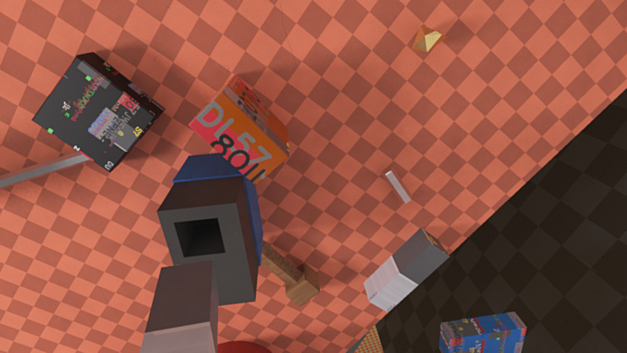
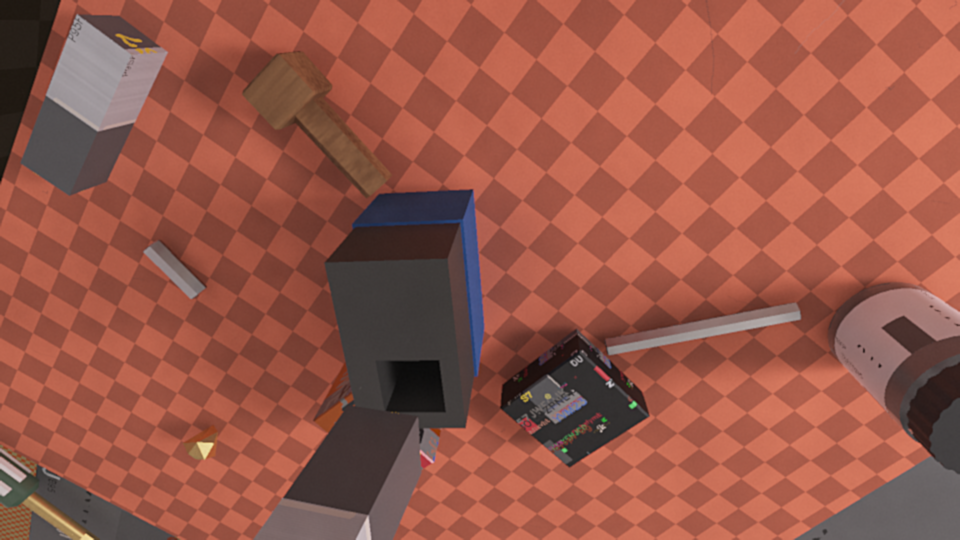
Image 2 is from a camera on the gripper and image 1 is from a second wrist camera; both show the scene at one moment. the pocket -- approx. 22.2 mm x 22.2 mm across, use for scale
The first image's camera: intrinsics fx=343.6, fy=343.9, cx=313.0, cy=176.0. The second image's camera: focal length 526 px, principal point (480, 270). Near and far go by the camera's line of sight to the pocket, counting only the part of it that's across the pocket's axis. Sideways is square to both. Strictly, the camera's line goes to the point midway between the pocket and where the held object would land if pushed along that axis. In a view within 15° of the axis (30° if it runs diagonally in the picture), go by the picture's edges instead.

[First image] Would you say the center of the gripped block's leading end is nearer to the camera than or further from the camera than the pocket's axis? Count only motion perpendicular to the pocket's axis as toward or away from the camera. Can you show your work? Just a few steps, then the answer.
The first image: tip at (191, 282), pocket at (200, 238)
The second image: tip at (385, 439), pocket at (411, 387)
Let g be the gap along the axis, d the offset away from the first image's camera, and s the offset to the right in the first image
s ≈ 2.7 mm
In the first image it looks 19.6 mm out along the axis: 0.6 g + 0.8 d - 0.01 s = 19.6
In the second image it looks 16.5 mm out along the axis: 0.63 g - 0.77 d - 0.07 s = 16.5
Solving: g = 29.5 mm, d = 2.4 mm
So: further
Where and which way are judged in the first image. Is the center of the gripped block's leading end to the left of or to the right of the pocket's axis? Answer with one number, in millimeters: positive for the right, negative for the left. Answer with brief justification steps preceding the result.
Tip at (191, 282), pocket at (200, 238)
Gap along the axis ≈ 29.3 mm
Pushed straight in, it lands at (204, 243)
Its miss has a component of 5.4 px to the right
Scale that way ≈ 1.97 px/mm
Offset = 5.4 / 1.97 = 2.7 mm
So: 2.7
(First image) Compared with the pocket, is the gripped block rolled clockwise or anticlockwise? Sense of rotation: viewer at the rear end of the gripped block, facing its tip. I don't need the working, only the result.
clockwise
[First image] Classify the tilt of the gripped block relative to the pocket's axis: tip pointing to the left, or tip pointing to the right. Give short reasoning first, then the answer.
Tip at (191, 282)
30 mm back along its center line: (183, 338)
If it were straight, that would be at (172, 339)
The difference has a component of 10.9 px to the right
At about 2.78 px/mm, that's 10.9 / 2.78 = 3.9 mm
Its rear end leans asin(3.9 / 30) = 7° that way, so its tip points to the left
So: left
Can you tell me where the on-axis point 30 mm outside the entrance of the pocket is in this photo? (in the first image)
(186, 278)
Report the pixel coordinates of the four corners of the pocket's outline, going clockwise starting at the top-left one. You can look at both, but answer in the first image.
(173, 222), (217, 217), (225, 252), (183, 257)
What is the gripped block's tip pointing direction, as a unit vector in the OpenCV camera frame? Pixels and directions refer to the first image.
[-0.22, -0.42, 0.88]
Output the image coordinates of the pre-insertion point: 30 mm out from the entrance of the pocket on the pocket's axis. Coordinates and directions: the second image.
(390, 449)
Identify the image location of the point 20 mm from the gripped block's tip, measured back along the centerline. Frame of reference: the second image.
(355, 492)
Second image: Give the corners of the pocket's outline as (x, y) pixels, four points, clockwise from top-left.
(375, 360), (439, 360), (445, 412), (384, 412)
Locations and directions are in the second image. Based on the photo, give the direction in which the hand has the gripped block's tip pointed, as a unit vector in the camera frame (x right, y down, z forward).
[0.22, -0.41, 0.89]
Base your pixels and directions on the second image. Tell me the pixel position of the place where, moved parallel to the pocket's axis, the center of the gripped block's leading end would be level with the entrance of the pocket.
(406, 379)
